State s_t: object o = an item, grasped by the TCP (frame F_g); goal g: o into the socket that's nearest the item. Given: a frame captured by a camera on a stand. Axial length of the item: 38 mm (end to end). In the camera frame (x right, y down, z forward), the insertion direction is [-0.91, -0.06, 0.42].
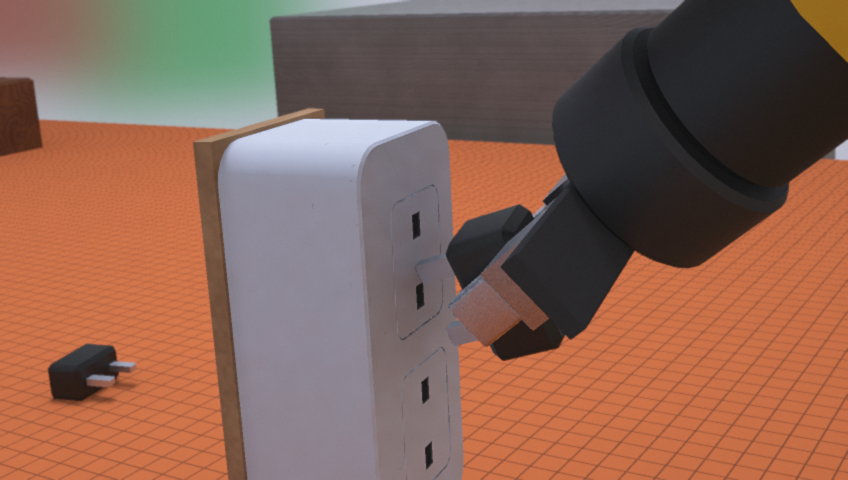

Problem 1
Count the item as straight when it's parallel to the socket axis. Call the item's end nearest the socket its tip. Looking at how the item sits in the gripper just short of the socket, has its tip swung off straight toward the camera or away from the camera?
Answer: Its tip has swung 7° away from the camera.
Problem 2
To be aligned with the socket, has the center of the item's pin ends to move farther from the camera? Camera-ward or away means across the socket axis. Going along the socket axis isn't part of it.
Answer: No
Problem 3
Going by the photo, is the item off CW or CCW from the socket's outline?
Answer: It's off 12° CCW.
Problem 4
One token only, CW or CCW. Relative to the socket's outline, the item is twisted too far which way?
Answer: CCW
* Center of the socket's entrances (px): (418, 260)
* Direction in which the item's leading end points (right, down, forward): [-0.83, 0.26, 0.49]
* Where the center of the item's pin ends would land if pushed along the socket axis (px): (421, 302)
